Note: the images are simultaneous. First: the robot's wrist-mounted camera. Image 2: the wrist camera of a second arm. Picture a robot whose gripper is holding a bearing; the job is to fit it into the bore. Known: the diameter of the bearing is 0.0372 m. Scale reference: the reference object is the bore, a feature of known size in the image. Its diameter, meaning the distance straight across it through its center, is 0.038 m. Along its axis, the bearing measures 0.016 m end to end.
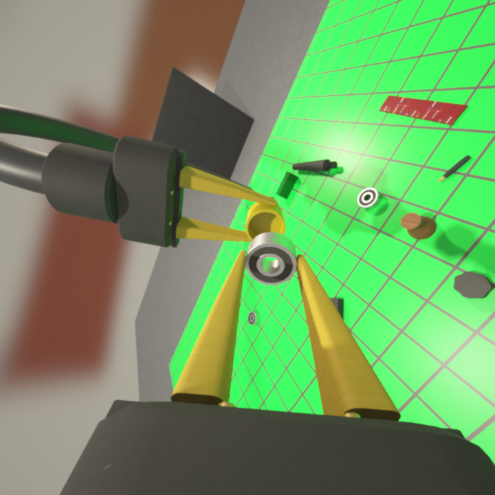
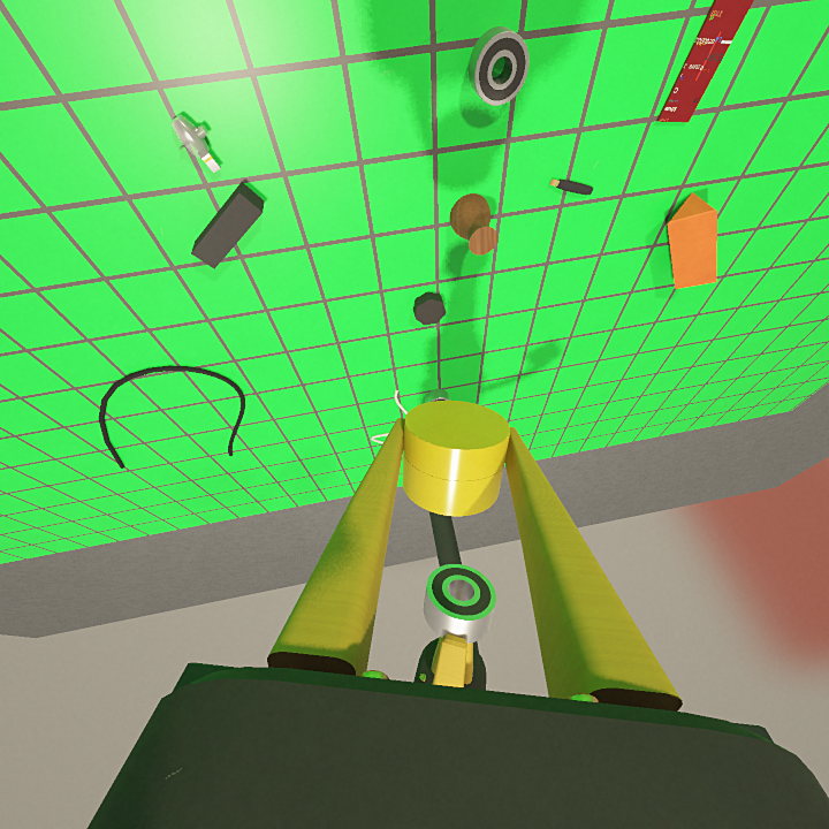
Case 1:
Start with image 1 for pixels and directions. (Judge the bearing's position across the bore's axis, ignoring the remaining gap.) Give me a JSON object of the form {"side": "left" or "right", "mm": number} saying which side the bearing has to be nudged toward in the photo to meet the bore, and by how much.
{"side": "left", "mm": 4.8}
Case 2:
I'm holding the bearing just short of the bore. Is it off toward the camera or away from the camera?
It's off toward the camera.
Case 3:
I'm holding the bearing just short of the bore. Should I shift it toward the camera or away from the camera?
I should shift it away from the camera.
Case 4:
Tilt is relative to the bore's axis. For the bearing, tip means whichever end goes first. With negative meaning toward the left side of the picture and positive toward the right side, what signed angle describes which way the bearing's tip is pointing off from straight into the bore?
+5.5°
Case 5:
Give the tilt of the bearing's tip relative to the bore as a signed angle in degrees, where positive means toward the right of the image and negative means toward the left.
+5.5°
